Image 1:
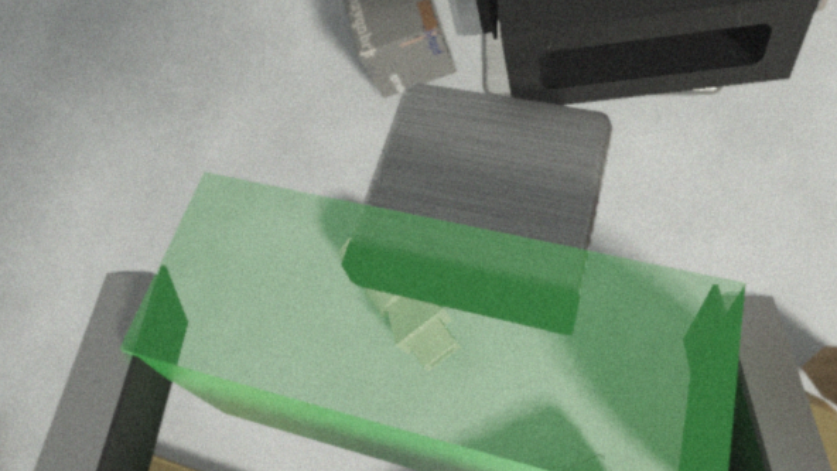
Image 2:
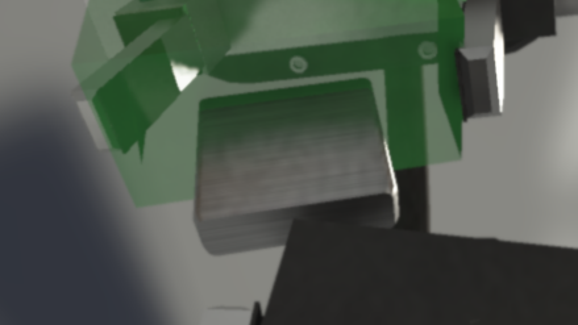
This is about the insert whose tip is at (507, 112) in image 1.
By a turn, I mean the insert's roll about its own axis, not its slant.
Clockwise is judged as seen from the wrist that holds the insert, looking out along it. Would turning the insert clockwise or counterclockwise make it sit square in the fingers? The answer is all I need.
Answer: clockwise
